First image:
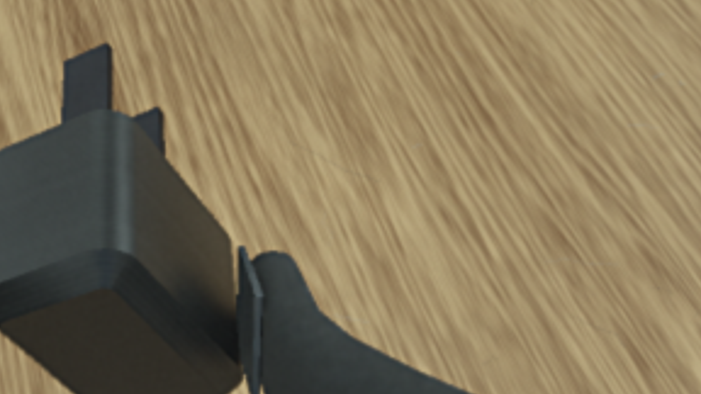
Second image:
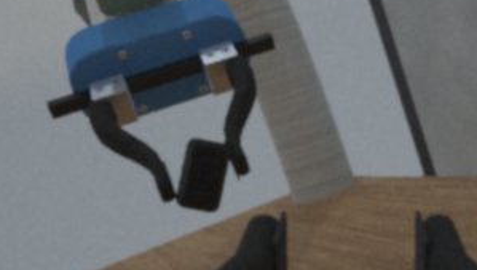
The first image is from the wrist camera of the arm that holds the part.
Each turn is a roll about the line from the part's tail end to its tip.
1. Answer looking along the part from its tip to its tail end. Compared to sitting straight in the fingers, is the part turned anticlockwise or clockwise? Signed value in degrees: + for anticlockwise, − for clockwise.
-31
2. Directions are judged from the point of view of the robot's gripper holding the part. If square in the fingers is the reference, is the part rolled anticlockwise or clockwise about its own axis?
anticlockwise
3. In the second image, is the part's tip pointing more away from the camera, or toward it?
toward
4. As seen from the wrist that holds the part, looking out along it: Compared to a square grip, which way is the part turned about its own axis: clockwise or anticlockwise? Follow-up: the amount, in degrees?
31° anticlockwise
